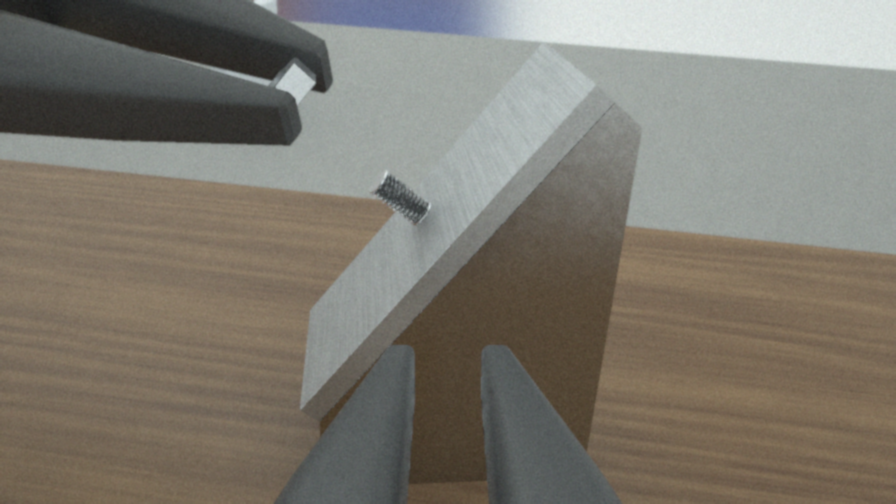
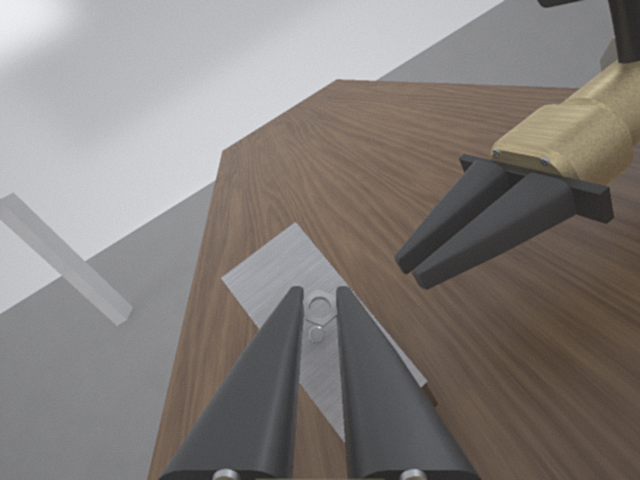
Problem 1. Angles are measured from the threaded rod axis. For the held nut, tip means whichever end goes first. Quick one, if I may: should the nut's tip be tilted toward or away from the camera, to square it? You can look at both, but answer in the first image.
Toward

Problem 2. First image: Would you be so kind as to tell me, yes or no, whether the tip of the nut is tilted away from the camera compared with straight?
Yes

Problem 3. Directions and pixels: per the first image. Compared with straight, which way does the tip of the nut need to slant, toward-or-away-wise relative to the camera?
Toward the camera

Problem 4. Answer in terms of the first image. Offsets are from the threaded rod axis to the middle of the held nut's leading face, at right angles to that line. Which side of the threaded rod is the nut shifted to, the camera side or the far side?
The camera side, 8 mm.

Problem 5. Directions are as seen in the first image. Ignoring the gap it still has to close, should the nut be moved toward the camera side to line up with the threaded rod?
No

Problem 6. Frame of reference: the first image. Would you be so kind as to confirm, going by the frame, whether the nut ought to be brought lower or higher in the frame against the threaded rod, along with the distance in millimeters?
Lower, 5 mm

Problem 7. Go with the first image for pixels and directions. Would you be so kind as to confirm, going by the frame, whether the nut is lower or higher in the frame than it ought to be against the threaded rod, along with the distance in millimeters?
Higher, 5 mm

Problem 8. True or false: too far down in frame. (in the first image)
False

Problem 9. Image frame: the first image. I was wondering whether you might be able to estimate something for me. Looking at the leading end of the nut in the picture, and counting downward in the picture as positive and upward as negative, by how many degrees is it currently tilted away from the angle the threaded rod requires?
+4°

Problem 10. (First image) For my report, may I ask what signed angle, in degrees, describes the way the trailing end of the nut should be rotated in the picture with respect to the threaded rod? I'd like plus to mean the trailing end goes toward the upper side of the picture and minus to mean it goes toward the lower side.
-4°

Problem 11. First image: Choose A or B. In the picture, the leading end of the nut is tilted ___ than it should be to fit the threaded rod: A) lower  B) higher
A
